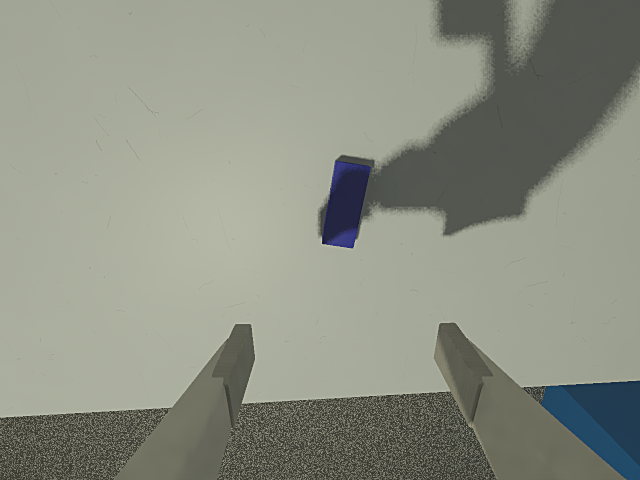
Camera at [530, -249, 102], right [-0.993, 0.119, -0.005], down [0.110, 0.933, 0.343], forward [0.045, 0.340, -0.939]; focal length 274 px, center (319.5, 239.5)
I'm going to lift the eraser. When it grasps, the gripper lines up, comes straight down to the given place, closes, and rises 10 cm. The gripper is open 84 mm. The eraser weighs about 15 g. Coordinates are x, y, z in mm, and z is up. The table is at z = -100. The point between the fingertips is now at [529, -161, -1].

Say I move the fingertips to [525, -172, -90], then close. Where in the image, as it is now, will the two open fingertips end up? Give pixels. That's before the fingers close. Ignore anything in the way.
[283, 246] and [395, 246]

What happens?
It's held firmly, and lifts cleanly.
